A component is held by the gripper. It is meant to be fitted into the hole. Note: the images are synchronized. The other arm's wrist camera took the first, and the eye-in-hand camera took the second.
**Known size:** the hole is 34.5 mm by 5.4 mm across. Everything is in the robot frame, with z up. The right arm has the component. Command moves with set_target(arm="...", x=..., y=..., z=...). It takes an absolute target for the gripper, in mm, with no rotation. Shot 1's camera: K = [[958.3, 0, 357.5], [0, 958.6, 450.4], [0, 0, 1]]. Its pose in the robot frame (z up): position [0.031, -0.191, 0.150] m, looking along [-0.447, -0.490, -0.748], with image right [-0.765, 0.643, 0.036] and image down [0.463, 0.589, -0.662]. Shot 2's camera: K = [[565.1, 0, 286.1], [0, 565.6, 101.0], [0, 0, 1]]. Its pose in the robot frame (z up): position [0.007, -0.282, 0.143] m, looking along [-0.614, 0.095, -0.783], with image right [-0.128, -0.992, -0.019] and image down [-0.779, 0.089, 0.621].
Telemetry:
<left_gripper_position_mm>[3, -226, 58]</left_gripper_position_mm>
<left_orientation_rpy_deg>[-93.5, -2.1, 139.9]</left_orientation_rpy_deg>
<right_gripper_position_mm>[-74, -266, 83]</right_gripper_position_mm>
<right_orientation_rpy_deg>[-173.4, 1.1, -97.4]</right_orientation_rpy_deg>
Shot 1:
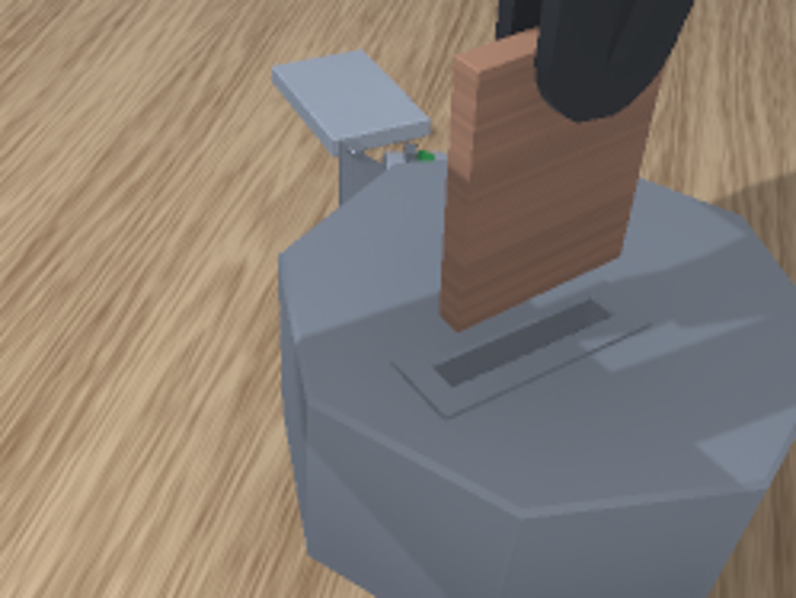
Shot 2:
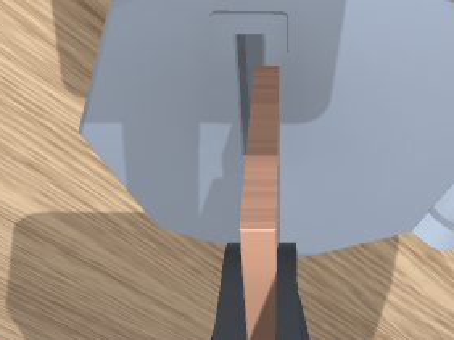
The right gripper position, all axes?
[-74, -266, 83]

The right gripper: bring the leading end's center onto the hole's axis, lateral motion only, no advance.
set_target(arm="right", x=-71, y=-263, z=83)
